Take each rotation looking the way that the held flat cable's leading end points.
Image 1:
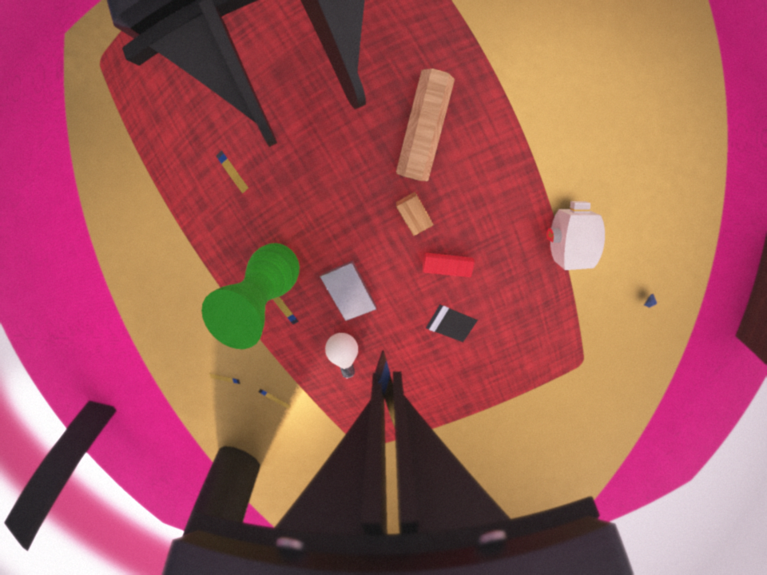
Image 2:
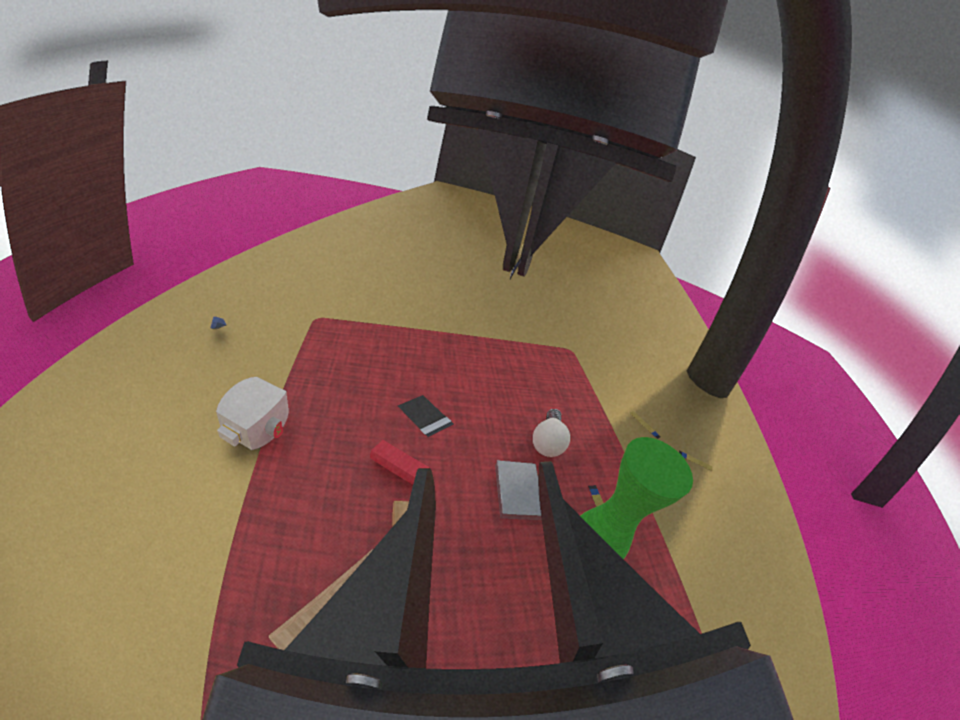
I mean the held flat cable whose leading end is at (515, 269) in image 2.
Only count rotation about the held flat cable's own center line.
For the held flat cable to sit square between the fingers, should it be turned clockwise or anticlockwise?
clockwise
